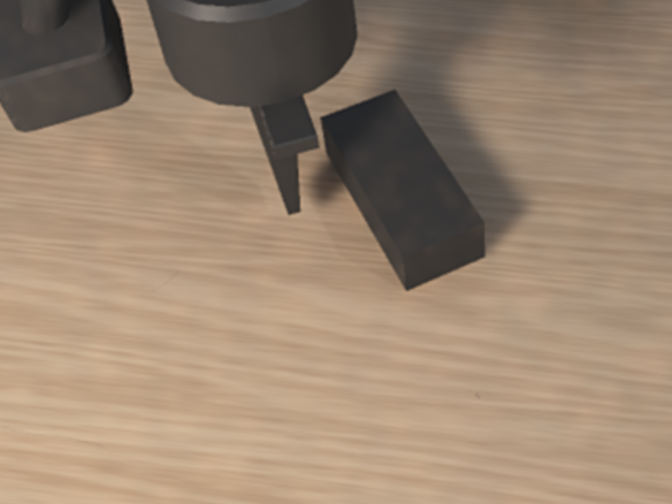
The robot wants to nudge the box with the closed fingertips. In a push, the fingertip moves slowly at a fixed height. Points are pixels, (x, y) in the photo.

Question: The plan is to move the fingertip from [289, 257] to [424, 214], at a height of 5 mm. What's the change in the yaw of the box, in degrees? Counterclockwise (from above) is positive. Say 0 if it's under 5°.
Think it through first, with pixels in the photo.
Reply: In the photo, it goes mostly right.
The center of mass is at [400, 185]. Projected to the push's height, it's at [401, 194].
The push's line passes below the center of mass.
Pushing right, below the center of mass, turns it counterclockwise.
Answer: 25
